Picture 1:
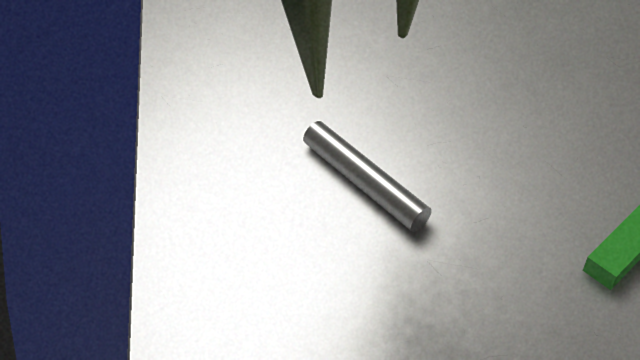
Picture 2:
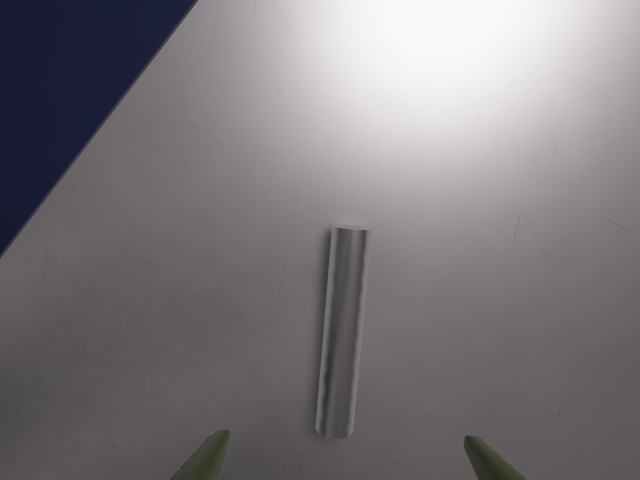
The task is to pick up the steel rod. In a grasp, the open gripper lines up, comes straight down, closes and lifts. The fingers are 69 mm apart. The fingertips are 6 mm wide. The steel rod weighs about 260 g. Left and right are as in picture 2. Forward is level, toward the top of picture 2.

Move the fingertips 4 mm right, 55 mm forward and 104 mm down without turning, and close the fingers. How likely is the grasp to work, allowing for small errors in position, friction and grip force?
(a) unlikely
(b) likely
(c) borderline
a
